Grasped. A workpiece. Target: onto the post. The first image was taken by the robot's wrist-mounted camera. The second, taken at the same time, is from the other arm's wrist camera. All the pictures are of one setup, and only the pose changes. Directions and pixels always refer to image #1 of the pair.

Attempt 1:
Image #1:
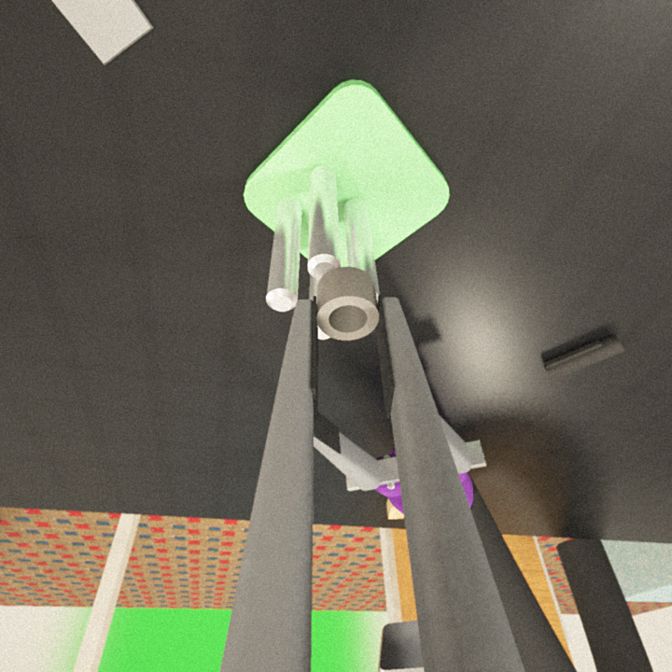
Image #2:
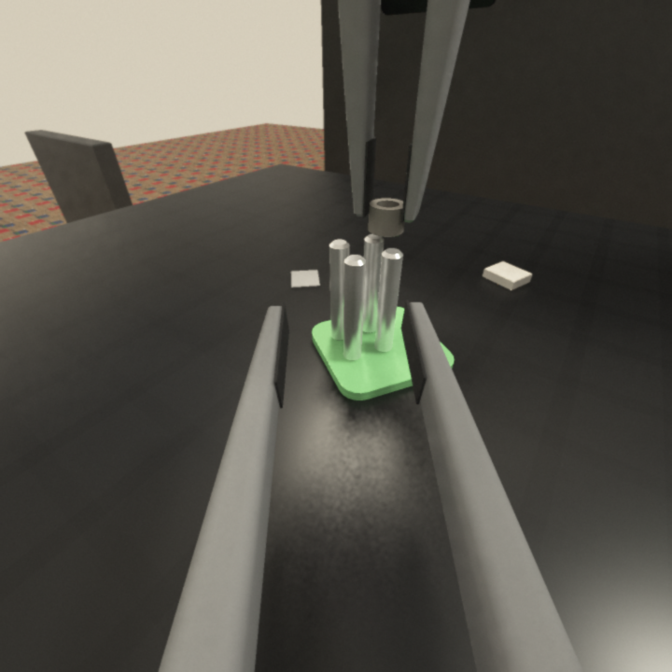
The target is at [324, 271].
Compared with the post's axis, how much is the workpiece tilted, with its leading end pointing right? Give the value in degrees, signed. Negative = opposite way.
0
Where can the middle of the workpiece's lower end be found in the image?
[345, 289]
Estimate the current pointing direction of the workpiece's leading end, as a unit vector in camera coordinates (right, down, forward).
[-0.03, -0.74, 0.68]
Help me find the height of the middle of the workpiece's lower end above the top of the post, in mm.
5.5 mm

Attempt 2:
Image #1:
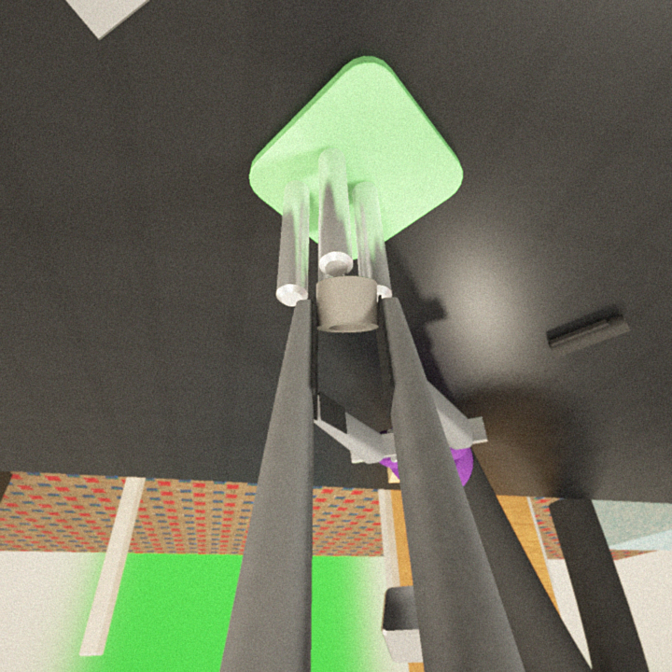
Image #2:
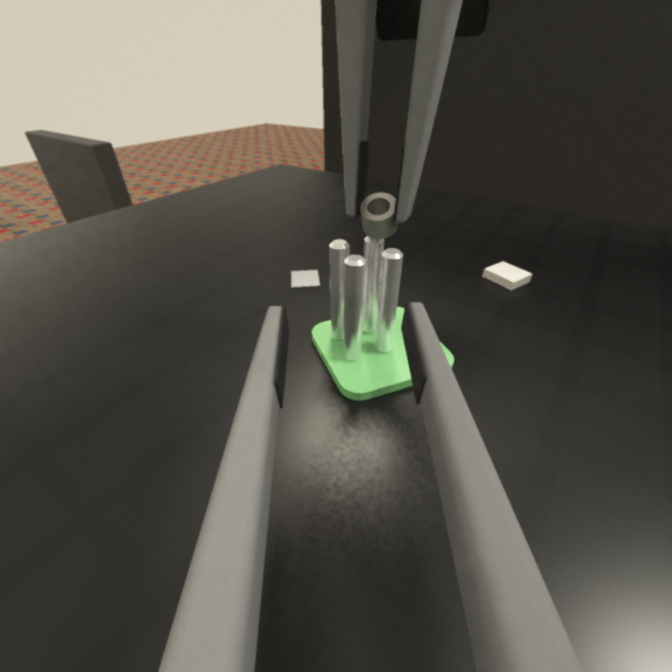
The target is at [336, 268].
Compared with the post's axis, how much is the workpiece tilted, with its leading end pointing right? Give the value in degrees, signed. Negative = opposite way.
1
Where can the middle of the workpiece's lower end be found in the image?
[346, 283]
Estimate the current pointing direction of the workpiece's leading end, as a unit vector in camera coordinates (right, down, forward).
[-0.02, -0.99, 0.14]
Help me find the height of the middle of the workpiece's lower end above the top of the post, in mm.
6.6 mm

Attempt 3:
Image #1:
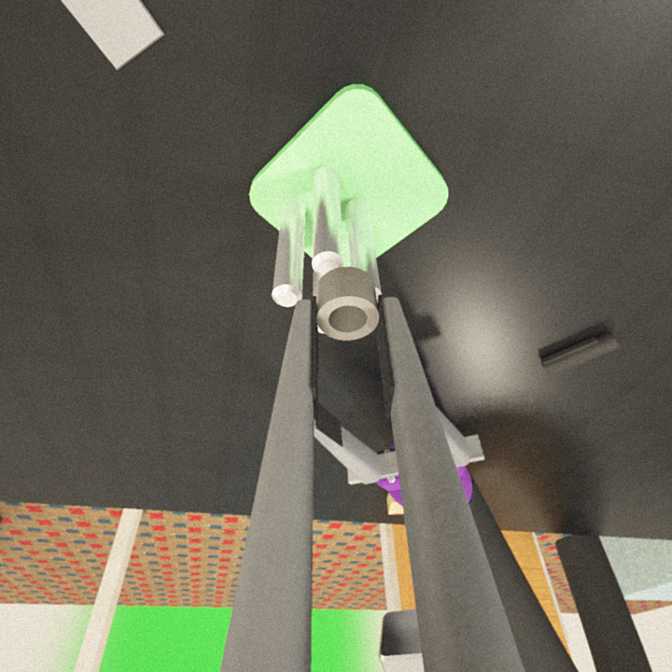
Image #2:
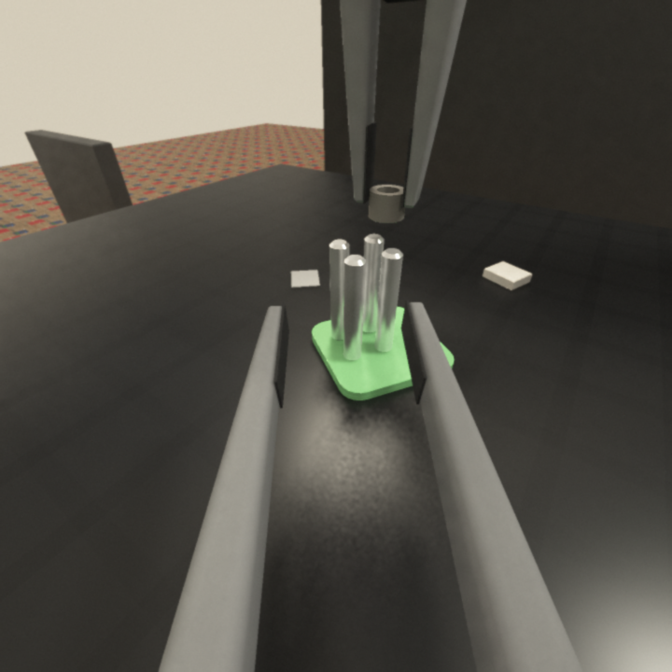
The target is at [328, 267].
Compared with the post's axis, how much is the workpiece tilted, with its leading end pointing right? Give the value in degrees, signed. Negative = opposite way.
0
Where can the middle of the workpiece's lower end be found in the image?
[345, 288]
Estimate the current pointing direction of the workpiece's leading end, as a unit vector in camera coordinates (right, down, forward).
[-0.03, -0.74, 0.67]
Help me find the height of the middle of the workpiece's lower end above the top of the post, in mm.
11.4 mm

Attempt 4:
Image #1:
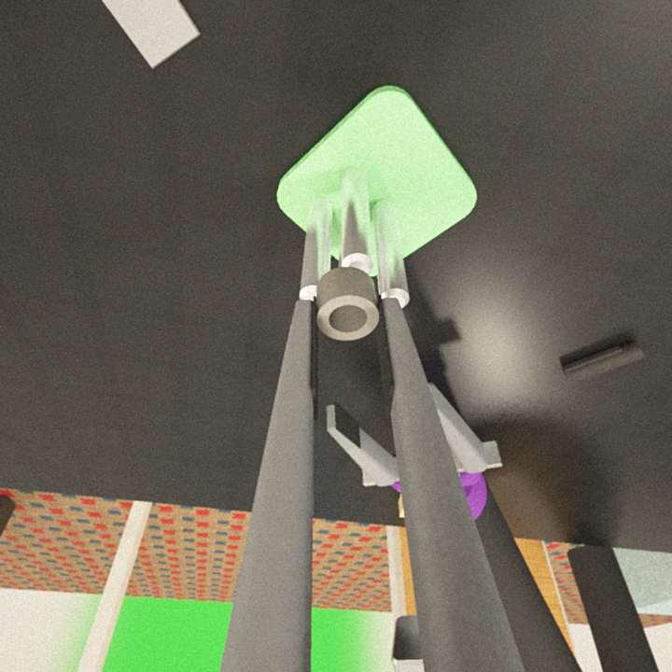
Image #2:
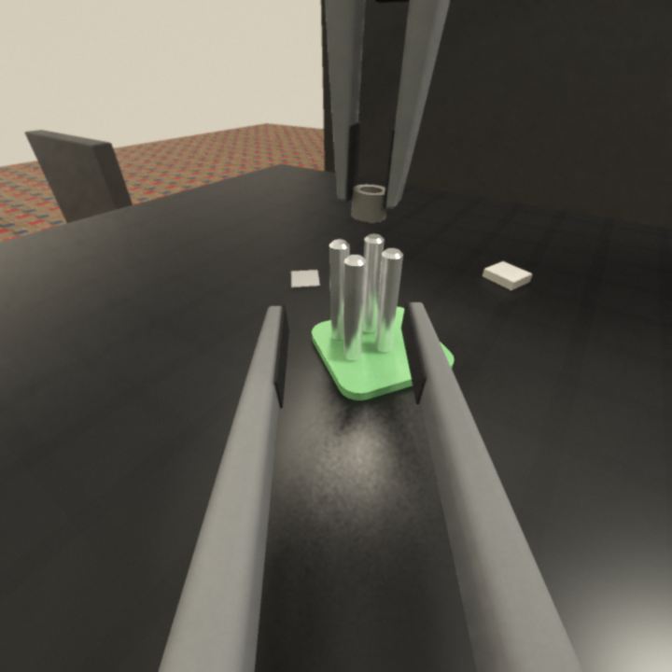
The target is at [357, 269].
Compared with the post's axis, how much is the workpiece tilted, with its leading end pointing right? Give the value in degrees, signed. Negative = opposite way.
-3
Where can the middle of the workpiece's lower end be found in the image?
[345, 289]
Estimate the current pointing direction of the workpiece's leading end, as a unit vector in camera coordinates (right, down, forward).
[-0.04, -0.73, 0.69]
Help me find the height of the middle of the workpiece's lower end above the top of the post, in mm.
10.6 mm

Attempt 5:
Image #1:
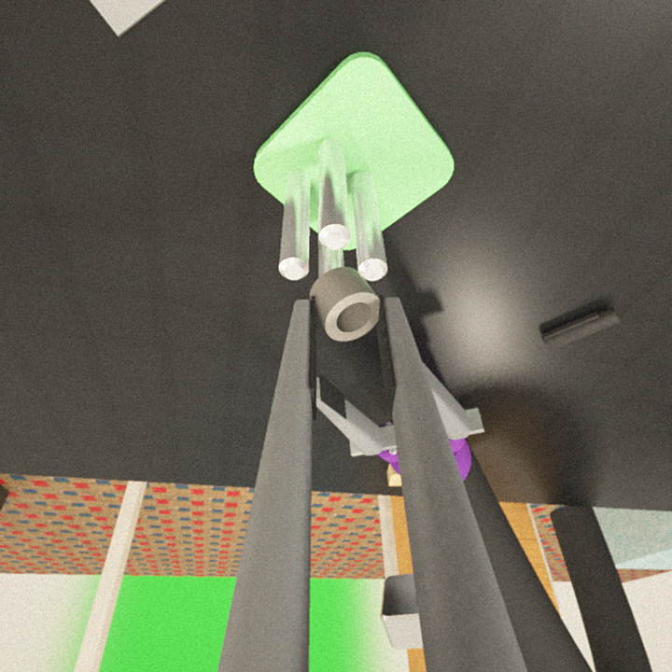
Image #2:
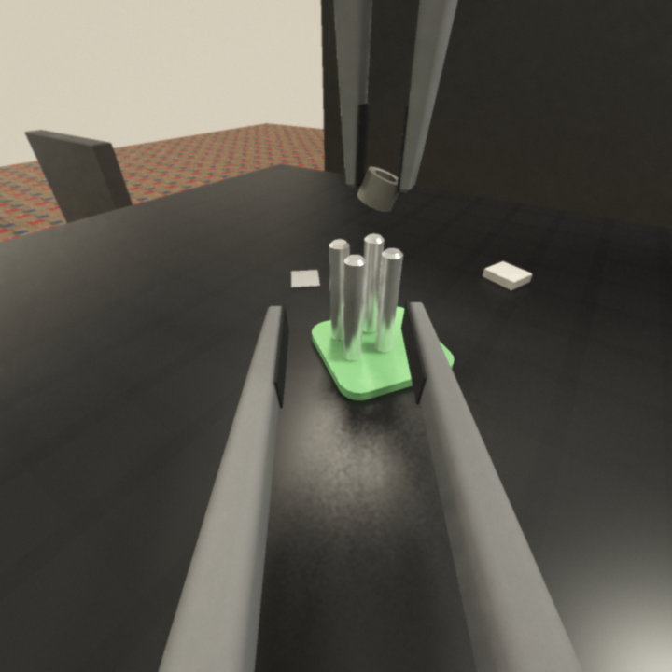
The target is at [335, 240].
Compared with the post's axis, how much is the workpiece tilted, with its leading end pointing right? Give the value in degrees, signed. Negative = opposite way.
-21
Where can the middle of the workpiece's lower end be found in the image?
[336, 291]
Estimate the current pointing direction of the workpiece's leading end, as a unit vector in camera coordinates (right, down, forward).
[-0.39, -0.65, 0.65]
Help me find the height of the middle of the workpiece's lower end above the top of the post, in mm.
19.8 mm

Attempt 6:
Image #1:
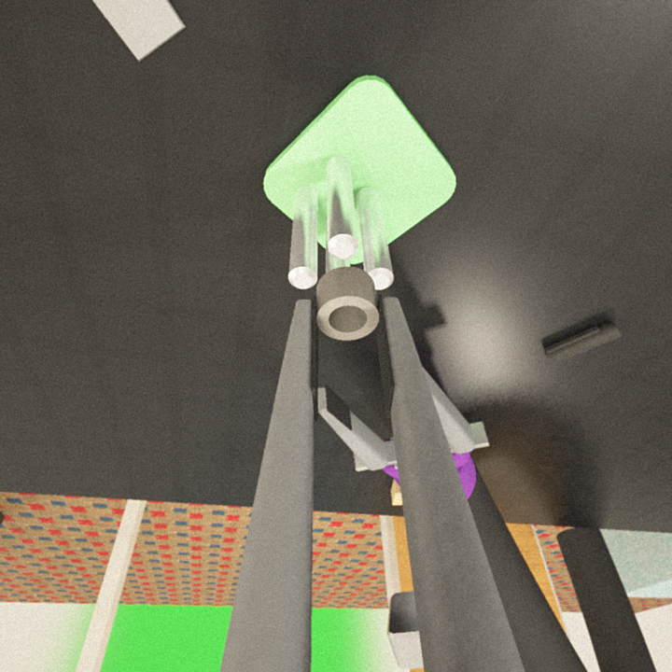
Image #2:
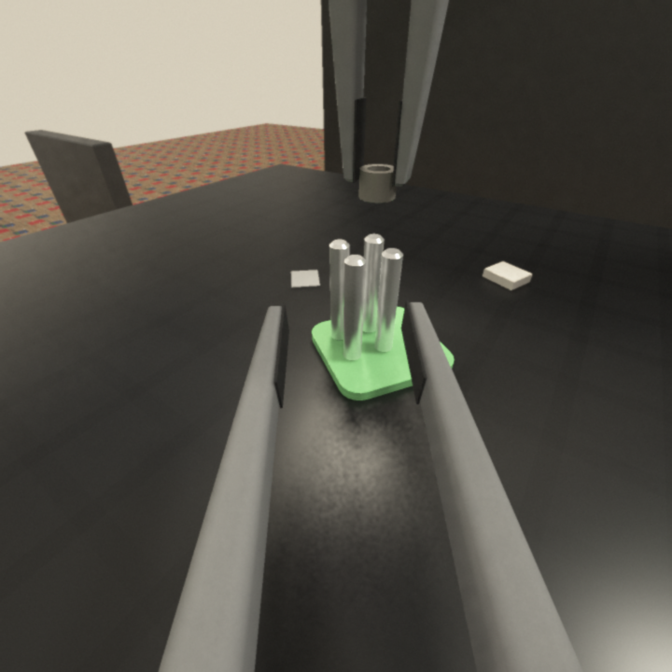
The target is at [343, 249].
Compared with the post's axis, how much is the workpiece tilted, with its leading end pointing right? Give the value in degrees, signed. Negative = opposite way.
0
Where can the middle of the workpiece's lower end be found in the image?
[345, 288]
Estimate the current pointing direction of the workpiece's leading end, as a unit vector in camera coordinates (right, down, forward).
[-0.03, -0.74, 0.67]
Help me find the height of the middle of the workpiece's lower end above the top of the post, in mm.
21.1 mm
